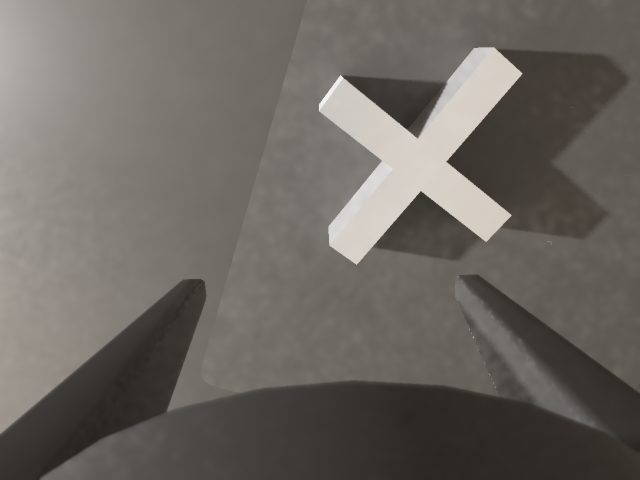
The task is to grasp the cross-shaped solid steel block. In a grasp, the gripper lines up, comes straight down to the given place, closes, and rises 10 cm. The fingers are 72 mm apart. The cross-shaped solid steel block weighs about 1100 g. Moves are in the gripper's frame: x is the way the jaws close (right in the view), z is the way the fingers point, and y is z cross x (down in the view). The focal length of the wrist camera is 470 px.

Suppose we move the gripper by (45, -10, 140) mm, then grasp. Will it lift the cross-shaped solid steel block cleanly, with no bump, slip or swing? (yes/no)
yes

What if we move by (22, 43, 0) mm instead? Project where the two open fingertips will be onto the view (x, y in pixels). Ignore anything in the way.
(286, 405) and (510, 401)

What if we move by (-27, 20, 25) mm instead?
(152, 307) and (354, 304)

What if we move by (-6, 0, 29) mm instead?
(206, 249) and (413, 246)

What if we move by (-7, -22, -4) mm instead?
(166, 221) and (440, 216)
